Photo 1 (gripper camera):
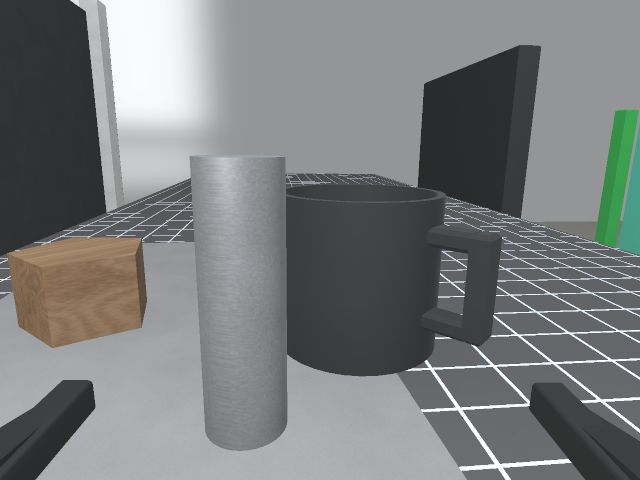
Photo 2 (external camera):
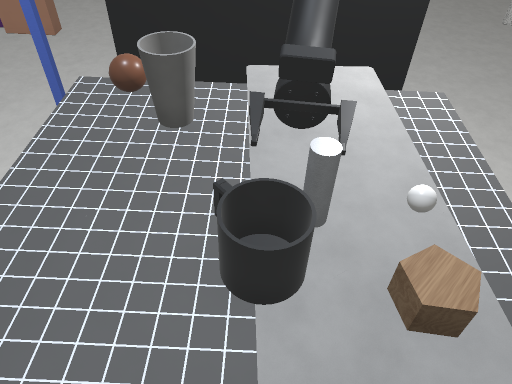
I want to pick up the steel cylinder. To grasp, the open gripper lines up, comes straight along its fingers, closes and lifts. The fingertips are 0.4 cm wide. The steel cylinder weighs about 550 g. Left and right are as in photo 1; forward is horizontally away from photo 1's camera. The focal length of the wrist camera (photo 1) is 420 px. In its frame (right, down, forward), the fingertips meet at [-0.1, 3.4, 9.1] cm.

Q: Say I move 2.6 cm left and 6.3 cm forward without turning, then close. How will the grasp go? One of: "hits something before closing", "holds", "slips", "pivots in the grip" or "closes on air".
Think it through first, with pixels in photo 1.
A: Open fingertips: [112, 292] and [373, 294]
Their height above the table: 4.9 cm
Way in: clear.
The fingers overlap it by 2.1 cm from their tips.
Width at the pads: 3.0 cm
Once gripped, the pads press on it head-on.
Weight: about 550 g
Center of mass: [243, 298]
The pads can hold that.
Answer: holds

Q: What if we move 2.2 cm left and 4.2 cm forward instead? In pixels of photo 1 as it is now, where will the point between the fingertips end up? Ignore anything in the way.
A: [245, 316]

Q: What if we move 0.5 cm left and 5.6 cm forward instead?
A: [302, 300]

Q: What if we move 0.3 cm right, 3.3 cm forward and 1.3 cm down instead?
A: [324, 369]

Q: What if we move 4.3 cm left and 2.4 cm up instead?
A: [104, 288]
